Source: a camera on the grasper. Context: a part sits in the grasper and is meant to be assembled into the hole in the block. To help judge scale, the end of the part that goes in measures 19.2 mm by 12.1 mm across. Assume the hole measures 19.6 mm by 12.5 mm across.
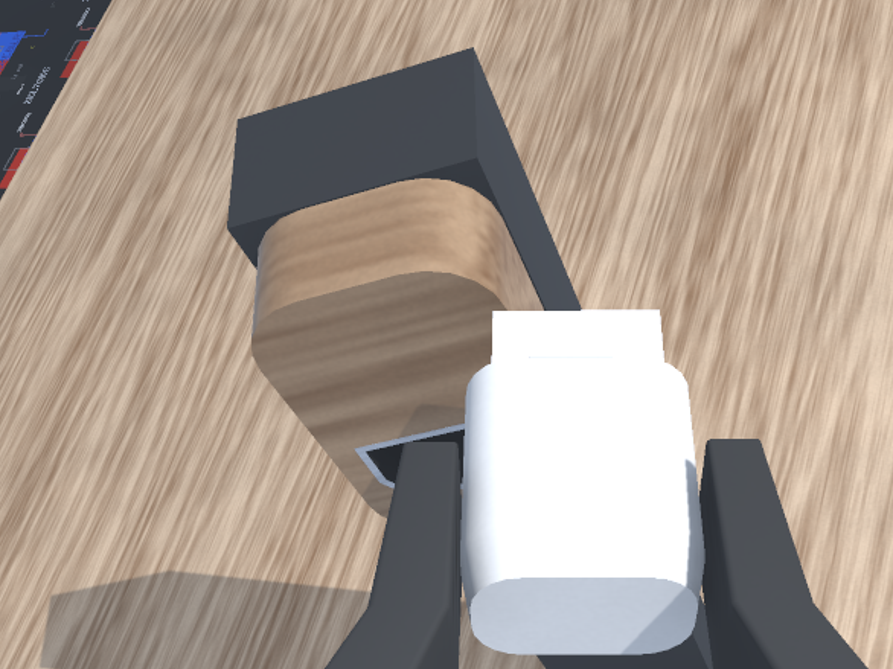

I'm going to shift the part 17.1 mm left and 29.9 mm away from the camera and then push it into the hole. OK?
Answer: Not yet. Swing the part's rear end 2° right and 6° away from the camera, pivoting on its leading end. Roll it 17° counterclockwise, as seen from its rear end. Then make that move, and guide it straight in.
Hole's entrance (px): (447, 460)
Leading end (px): (574, 347)
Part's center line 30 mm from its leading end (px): (581, 549)
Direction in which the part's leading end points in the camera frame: [0.00, -0.82, 0.57]
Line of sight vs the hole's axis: 55°
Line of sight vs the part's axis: 44°
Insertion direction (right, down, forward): [-0.04, -0.87, 0.48]
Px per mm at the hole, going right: 7.1
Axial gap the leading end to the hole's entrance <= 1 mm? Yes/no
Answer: No
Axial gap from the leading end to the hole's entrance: 5.3 mm
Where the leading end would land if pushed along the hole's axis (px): (571, 312)
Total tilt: 6°
